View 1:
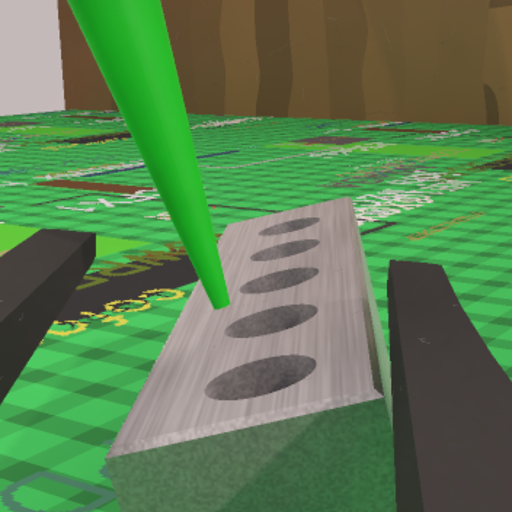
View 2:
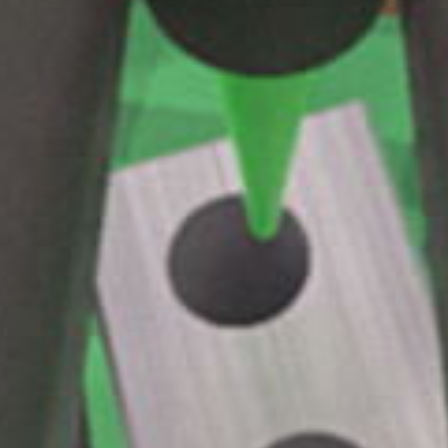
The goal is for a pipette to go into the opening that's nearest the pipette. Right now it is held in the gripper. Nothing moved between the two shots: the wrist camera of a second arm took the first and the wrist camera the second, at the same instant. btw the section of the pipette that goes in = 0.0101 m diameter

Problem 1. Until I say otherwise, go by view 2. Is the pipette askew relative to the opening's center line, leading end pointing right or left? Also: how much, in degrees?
left, 4.3°

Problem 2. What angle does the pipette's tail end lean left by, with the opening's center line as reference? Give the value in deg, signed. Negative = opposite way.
-4.3

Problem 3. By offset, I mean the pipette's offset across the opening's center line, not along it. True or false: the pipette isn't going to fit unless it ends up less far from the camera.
False

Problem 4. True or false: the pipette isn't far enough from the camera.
True

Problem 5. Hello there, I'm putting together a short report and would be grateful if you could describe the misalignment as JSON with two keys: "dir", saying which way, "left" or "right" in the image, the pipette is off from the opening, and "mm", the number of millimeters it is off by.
{"dir": "right", "mm": 2.7}

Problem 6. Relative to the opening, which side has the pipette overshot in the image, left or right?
Right

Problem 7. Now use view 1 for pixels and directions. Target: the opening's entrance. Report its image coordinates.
[260, 376]

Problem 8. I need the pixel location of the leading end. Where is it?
[222, 306]

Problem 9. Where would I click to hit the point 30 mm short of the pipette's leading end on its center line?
[133, 52]

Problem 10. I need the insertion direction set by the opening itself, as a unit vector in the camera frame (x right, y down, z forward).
[0.23, 0.95, 0.23]

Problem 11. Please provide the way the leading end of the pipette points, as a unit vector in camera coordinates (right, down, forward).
[0.30, 0.93, 0.21]

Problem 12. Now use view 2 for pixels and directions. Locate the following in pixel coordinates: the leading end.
[264, 227]

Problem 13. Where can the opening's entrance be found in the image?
[239, 259]

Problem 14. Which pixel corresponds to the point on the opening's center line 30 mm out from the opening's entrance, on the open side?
[207, 95]

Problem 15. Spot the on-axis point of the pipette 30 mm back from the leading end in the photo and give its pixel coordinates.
[265, 45]

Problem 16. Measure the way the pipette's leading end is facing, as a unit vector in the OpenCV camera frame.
[-0.03, 0.61, 0.79]

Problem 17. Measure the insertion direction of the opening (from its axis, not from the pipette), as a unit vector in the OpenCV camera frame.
[0.05, 0.61, 0.79]

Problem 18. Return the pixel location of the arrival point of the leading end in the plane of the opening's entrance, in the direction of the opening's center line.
[271, 270]

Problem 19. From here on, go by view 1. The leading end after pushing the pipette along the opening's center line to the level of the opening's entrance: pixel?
[240, 375]

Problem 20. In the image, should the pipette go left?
No

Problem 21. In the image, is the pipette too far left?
Yes

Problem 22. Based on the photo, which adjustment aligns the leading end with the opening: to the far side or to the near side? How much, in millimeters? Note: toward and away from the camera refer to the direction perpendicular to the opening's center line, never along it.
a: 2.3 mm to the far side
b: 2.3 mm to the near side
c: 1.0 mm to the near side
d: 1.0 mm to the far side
b
